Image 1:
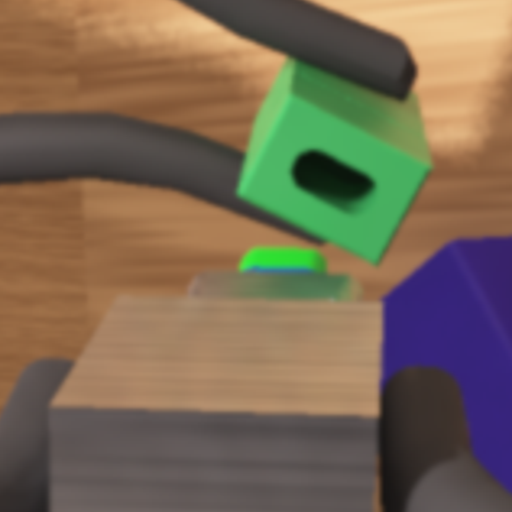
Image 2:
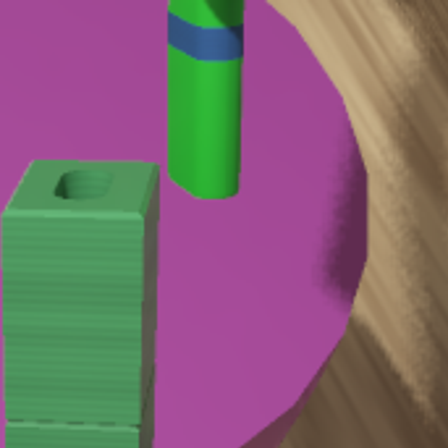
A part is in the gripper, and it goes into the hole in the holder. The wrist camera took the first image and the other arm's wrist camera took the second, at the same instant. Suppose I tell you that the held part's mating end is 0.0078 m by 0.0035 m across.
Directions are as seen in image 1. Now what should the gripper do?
Swing the part's rear end 2° down in the image, pivoting on its tip. Twist it 26° clockwise, as seen from its rear end. Move the part 4 mm right and 8 mm up in the image. Then guide it straight in.
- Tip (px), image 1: (284, 266)
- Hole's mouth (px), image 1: (334, 182)
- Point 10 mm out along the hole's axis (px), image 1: (333, 203)
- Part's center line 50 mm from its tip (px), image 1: (248, 397)
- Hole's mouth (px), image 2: (84, 184)
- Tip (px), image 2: (203, 184)
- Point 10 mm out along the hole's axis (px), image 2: (84, 44)
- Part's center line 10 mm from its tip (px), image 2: (205, 43)
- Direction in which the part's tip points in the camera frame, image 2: [0.05, 0.86, 0.51]
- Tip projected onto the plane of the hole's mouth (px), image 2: (203, 188)
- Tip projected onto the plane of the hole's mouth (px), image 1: (284, 266)
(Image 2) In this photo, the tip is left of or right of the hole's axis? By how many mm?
Right, 9 mm
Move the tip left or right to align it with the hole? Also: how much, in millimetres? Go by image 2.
Left, 9 mm
